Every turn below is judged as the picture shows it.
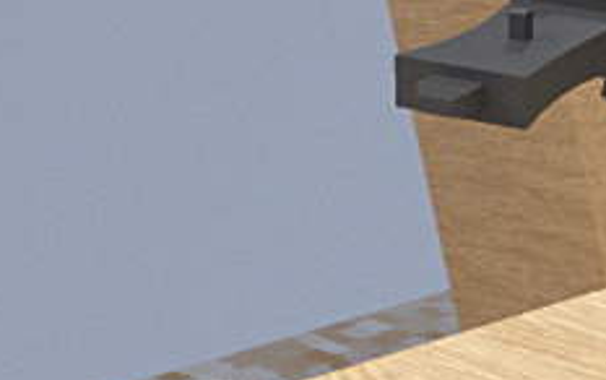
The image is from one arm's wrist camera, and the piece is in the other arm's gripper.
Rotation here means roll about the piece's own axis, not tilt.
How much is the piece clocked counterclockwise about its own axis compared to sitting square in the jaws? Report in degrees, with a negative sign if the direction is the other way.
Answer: 16.7
